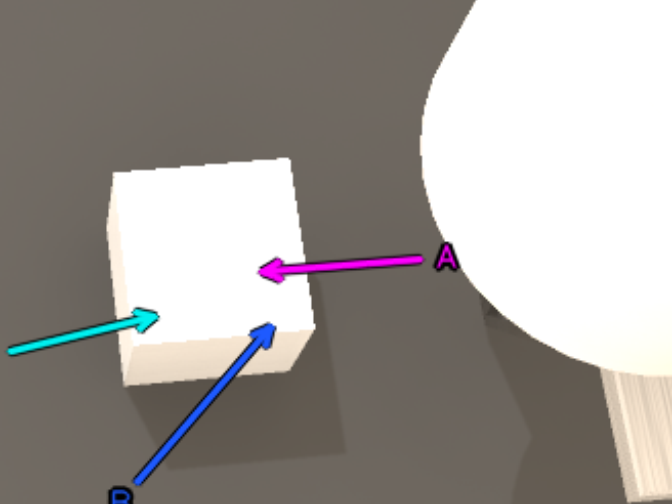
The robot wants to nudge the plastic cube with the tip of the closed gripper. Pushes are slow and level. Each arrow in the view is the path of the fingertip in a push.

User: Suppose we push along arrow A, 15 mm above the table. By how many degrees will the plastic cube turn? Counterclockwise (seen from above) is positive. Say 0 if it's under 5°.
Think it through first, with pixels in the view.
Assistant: The push goes from [419, 259] to [263, 271].
In the view, it goes mostly left.
The center of mass is at [204, 275].
The push's line passes through the center of mass.
Pushing left, through the center of mass, slides it with almost no turn.
Answer: 0
